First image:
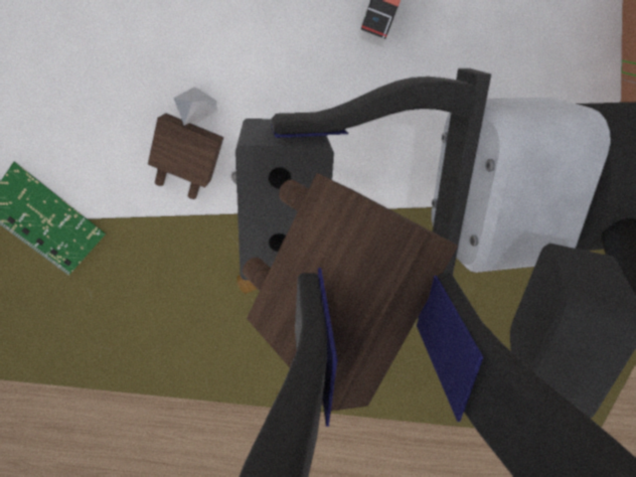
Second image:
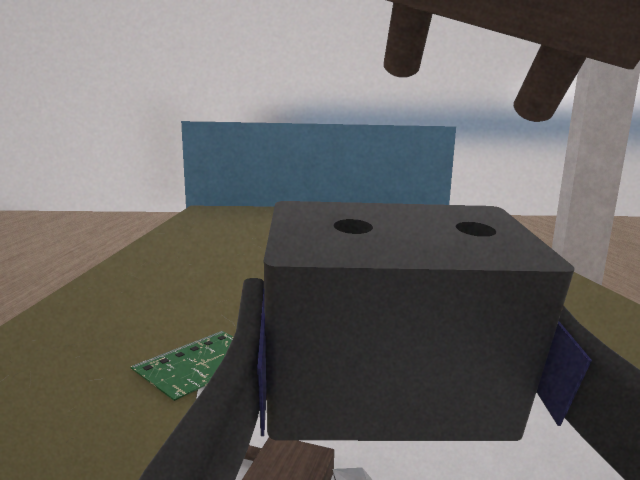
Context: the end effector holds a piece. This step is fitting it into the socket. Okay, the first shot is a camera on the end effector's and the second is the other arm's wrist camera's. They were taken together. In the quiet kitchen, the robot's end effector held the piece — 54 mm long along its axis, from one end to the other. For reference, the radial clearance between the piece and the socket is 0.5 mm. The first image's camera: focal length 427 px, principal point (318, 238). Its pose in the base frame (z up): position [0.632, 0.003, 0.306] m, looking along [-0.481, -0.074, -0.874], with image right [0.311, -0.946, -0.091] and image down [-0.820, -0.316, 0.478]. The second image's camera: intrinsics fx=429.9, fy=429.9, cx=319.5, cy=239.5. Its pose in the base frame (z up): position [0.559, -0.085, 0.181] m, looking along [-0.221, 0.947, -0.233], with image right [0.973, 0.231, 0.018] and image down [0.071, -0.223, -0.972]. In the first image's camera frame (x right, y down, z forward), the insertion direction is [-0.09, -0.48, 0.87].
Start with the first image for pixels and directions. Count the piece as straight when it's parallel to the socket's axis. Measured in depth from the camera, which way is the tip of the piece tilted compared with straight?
Toward the camera
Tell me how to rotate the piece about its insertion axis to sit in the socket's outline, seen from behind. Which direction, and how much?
Counterclockwise, 29 degrees
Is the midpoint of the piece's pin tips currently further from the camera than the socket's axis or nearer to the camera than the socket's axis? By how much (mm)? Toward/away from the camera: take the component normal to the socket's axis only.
Nearer, 7.0 mm
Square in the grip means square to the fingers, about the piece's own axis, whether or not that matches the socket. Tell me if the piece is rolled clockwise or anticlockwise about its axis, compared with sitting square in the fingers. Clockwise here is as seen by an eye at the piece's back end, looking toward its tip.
Clockwise
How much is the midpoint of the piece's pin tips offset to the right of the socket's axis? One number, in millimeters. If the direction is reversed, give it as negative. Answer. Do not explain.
-3.3
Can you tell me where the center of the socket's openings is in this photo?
(279, 211)
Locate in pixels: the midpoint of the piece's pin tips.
(269, 229)
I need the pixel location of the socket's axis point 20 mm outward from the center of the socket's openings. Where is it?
(280, 236)
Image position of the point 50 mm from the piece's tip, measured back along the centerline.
(382, 318)
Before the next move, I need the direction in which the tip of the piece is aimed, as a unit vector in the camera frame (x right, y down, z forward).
[-0.60, -0.42, 0.68]
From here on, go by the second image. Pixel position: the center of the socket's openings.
(414, 227)
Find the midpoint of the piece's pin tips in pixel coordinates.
(463, 88)
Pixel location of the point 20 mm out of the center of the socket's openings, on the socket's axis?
(427, 133)
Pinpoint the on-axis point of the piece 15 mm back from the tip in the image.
(490, 12)
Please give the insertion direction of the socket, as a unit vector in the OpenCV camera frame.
[-0.04, 0.91, 0.41]
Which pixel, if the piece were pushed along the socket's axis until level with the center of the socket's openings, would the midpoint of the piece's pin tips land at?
(442, 222)
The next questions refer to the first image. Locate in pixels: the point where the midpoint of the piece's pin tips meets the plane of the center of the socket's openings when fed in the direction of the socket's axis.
(270, 194)
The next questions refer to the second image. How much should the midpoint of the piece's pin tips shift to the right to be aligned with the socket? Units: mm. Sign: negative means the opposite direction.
-5.6
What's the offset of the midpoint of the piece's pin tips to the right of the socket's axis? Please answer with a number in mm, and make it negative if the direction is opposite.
+5.6
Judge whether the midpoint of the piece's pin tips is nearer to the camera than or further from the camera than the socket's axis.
Further
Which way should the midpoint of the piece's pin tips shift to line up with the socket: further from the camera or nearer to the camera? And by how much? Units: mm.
Nearer, 5.4 mm
